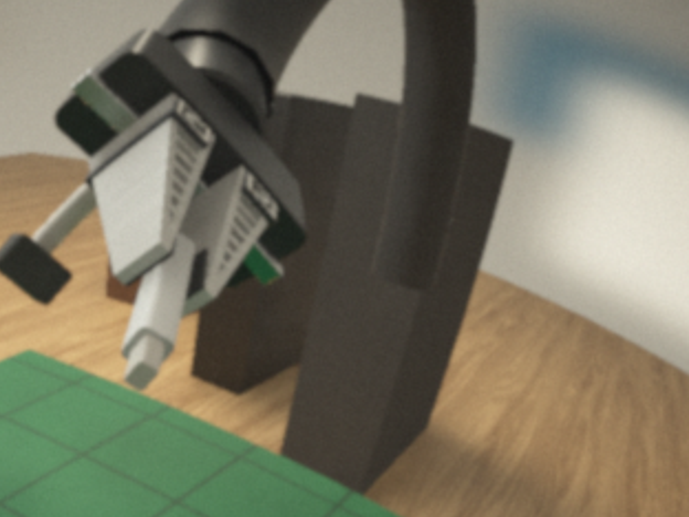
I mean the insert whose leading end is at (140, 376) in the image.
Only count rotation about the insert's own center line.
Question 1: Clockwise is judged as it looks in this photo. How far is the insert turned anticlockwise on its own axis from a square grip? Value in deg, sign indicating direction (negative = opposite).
15
